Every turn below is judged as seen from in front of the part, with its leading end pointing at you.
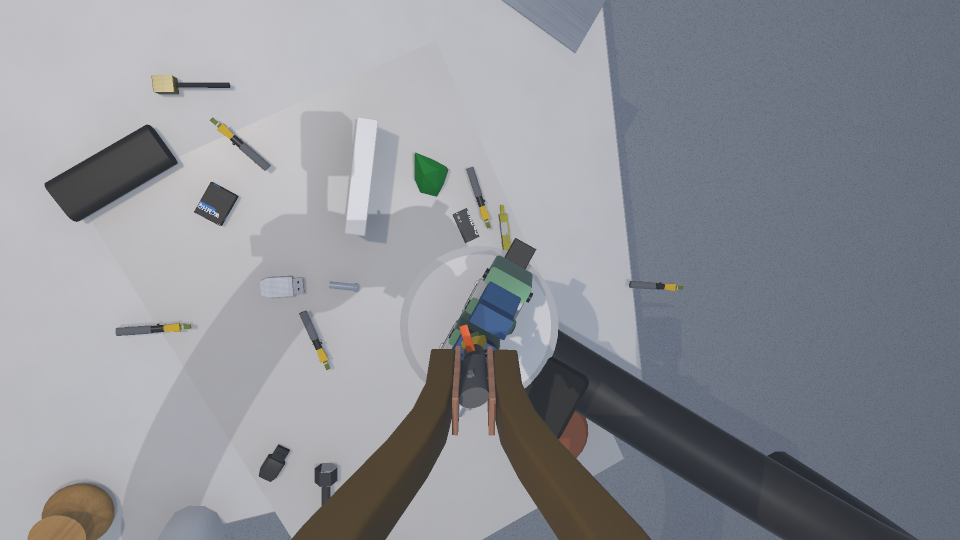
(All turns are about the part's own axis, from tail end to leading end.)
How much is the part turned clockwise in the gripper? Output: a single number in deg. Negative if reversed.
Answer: +17.8
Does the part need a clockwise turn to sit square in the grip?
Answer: no
